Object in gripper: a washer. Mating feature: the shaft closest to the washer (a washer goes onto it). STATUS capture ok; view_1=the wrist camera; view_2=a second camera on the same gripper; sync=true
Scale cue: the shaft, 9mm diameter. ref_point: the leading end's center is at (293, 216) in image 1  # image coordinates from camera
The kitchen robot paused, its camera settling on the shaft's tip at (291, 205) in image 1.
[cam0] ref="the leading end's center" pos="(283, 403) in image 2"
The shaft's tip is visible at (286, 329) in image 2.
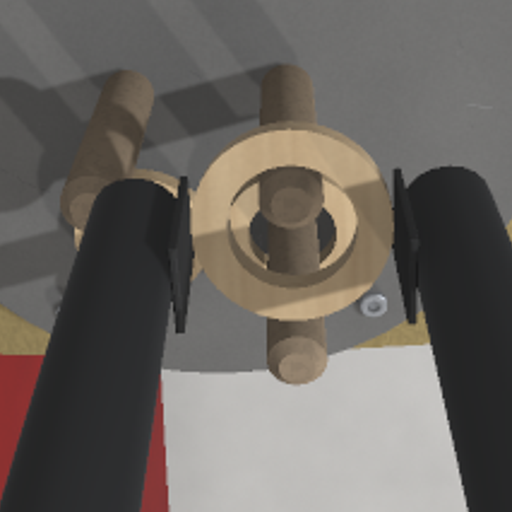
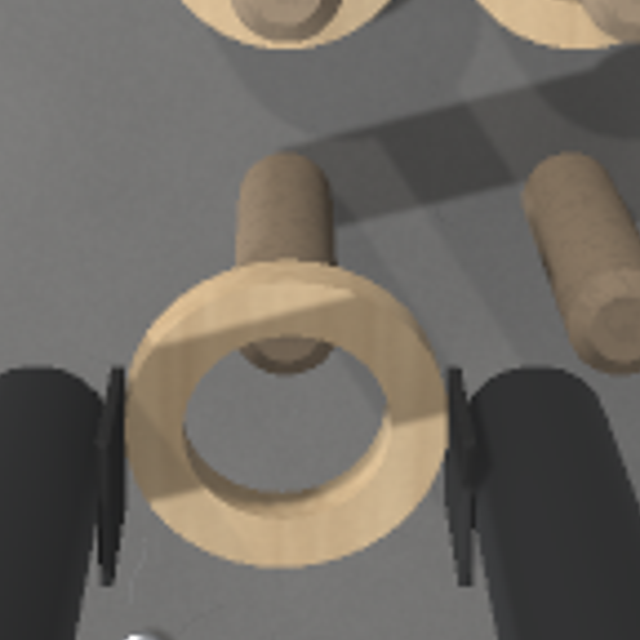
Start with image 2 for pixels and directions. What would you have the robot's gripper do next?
Swing the washer's tail end 4° to the left and 9° toward the viewer, pivoting on its leading end. Shift the washer 3.2 mm toward the viewer. Then slide it straight on.
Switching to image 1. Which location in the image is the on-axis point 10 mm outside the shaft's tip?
(292, 243)
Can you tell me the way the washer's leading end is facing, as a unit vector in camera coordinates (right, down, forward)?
[0.06, -0.19, 0.98]
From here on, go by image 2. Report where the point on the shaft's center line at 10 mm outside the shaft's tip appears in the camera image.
(286, 368)
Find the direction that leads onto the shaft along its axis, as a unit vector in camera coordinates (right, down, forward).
[0.00, -0.35, 0.94]
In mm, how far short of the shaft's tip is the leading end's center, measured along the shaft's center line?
8.9 mm
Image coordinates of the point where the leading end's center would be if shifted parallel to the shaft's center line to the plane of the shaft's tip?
(283, 367)
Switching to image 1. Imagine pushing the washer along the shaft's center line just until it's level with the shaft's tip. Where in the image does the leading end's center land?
(291, 183)
